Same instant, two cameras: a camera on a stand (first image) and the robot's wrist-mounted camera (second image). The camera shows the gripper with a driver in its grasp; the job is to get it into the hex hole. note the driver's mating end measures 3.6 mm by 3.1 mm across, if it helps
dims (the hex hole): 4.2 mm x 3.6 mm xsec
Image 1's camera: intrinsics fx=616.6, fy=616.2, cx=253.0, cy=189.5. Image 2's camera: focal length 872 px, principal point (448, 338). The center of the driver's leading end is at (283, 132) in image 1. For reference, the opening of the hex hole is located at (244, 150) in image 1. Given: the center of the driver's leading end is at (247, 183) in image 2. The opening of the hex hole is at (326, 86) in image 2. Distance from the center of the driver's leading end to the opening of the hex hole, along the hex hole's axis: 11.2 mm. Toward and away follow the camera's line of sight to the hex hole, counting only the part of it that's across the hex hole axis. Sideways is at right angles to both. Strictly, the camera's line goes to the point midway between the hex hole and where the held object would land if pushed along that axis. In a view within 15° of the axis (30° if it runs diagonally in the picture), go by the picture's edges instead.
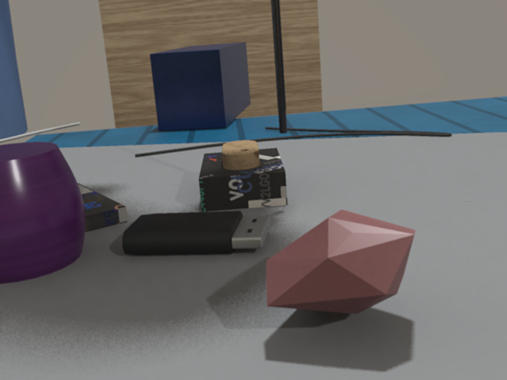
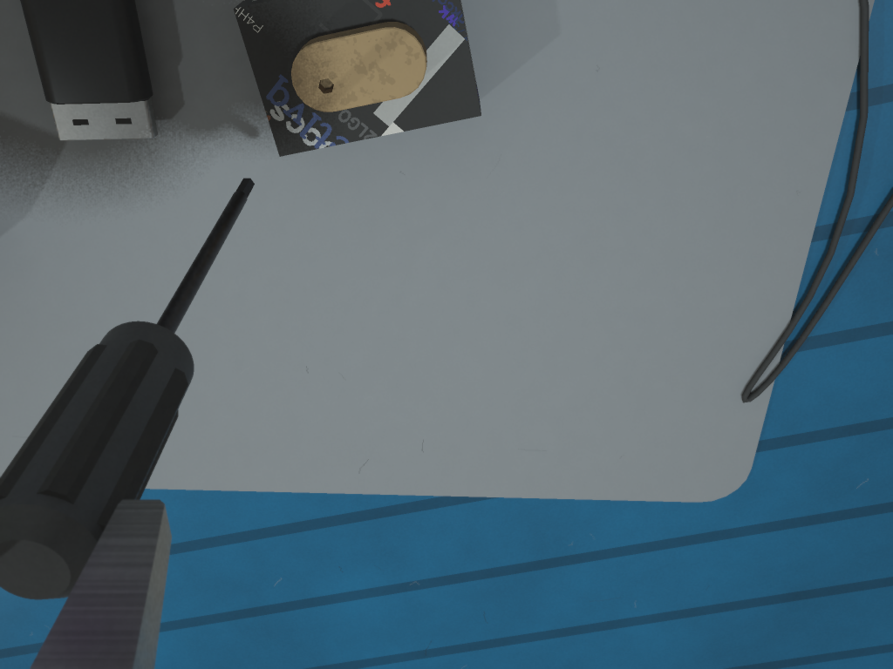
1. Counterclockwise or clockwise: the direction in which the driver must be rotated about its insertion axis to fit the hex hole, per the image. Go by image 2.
counterclockwise
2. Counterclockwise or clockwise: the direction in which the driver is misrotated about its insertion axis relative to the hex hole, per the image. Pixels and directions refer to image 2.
clockwise
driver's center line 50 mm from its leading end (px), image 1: (276, 15)
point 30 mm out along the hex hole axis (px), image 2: (310, 119)
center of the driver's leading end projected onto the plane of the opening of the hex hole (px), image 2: (256, 169)
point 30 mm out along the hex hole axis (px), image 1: (239, 87)
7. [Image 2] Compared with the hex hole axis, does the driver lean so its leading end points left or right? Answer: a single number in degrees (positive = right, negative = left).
0
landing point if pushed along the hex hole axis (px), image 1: (285, 157)
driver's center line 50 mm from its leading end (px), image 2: (200, 267)
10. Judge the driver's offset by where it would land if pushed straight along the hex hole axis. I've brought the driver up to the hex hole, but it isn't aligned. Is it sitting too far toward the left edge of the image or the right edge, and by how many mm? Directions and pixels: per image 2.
The left edge, 5.9 mm
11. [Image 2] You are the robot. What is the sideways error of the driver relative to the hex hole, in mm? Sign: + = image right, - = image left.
-5.9 mm
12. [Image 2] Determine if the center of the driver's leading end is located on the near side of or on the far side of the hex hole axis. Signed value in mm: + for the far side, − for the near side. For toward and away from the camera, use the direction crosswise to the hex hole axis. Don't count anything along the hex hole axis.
29.7
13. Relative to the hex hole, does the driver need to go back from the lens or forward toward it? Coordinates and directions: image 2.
Forward toward the lens, 29.7 mm.
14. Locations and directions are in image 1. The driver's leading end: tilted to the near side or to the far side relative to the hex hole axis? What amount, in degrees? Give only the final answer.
0°
